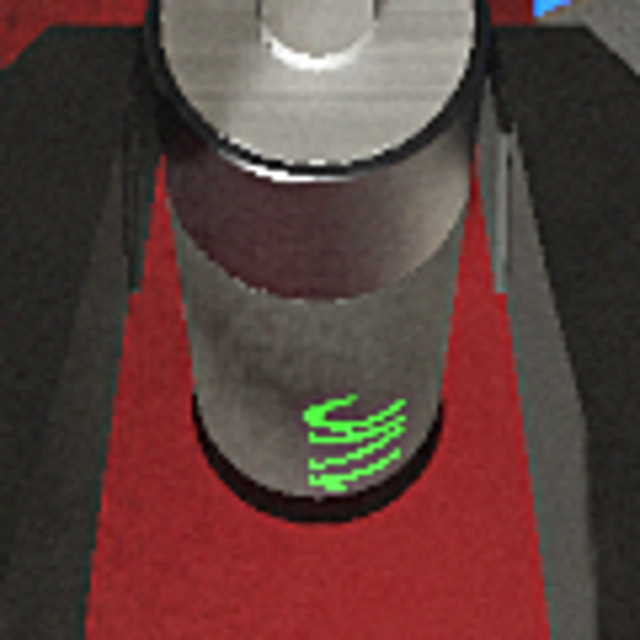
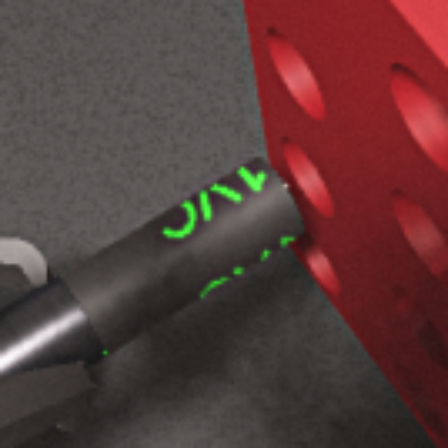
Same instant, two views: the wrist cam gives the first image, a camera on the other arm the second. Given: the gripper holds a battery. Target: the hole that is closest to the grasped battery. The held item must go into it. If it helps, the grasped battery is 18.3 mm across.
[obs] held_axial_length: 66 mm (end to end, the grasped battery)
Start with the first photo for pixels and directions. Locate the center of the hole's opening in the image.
(318, 401)
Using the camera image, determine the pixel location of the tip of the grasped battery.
(318, 378)
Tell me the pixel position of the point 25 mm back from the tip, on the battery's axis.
(318, 267)
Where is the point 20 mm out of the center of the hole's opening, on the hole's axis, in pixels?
(318, 319)
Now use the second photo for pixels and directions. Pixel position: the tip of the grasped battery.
(281, 194)
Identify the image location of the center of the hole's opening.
(307, 178)
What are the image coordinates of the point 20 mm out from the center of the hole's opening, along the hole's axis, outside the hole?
(223, 229)
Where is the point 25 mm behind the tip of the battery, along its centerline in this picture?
(174, 259)
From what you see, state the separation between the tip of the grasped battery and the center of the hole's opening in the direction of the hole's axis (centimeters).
0.64
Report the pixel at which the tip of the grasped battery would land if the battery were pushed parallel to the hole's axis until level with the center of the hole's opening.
(307, 178)
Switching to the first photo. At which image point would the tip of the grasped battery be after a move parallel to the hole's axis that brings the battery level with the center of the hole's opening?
(318, 402)
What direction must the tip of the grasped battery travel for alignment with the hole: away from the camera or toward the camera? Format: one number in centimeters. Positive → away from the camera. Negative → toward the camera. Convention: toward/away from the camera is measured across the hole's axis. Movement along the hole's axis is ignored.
0.01
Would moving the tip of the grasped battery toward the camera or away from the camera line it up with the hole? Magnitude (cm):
0.01 cm away
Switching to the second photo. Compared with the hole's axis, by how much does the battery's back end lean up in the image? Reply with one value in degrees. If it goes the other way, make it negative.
0
